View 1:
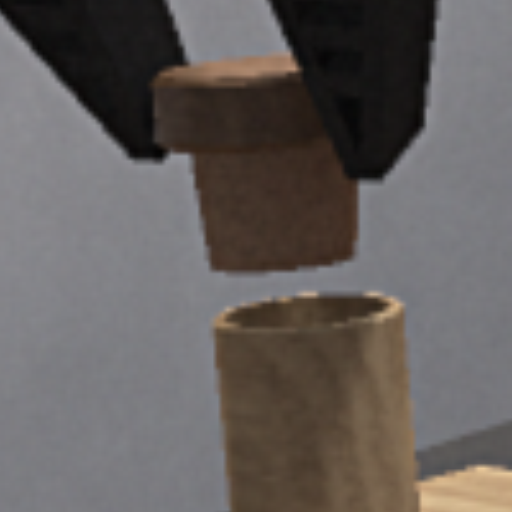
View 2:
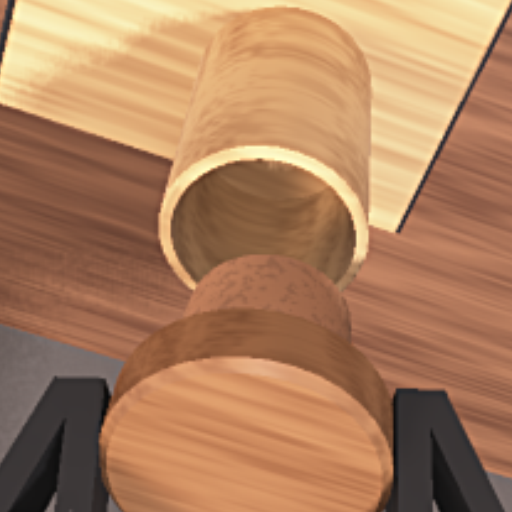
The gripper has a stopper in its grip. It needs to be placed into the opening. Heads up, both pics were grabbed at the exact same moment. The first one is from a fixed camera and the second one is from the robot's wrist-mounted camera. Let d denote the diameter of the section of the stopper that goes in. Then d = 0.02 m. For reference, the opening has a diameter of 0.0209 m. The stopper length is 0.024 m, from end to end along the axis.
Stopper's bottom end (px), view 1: (283,261)
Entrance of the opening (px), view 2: (263,237)
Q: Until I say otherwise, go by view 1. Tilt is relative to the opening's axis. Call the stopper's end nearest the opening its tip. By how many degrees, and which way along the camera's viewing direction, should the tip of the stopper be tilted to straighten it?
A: 2° away from the camera
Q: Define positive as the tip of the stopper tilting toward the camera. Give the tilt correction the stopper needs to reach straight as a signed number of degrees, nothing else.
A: -2
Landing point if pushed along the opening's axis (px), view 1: (288,321)
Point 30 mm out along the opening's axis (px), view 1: (285,69)
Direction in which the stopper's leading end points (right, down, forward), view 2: [0.04, -0.58, 0.81]
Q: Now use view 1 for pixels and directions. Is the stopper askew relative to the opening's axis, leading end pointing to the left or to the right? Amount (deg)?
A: 0°
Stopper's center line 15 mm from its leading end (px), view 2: (254,413)
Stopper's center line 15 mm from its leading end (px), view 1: (272,138)
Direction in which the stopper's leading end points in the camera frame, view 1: [0.09, 0.98, 0.18]
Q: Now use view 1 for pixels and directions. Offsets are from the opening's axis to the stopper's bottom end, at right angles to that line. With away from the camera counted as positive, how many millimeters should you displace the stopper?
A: 5.6 mm
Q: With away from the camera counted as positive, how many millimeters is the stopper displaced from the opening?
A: -5.6 mm
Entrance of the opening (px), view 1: (307,311)
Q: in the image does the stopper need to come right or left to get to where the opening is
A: right
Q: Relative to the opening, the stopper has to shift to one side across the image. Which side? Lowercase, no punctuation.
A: right
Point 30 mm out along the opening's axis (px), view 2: (236,428)
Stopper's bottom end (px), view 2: (269,320)
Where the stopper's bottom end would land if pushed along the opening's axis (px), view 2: (274,279)
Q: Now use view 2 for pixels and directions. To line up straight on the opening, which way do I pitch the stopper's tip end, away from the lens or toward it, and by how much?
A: Toward the lens, 2°
